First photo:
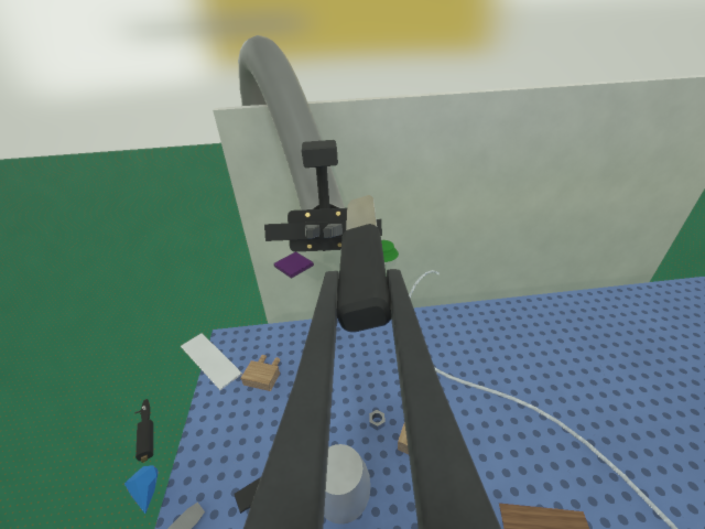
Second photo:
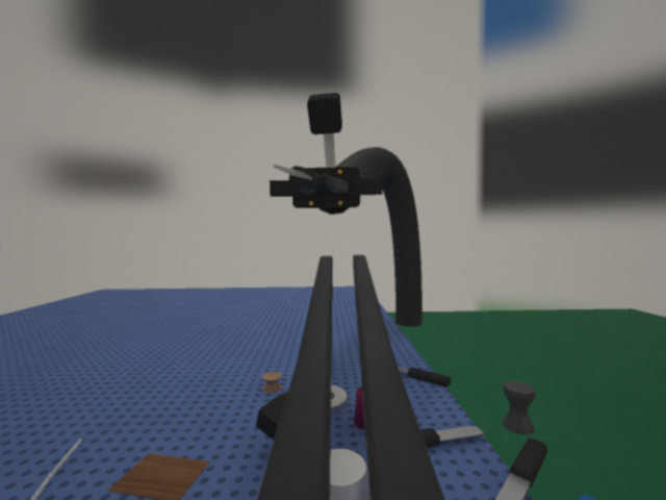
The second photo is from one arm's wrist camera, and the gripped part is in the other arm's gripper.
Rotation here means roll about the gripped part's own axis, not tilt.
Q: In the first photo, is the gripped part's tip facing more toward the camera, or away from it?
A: Away
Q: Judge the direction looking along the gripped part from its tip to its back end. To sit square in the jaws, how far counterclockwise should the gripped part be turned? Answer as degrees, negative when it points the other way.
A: 15
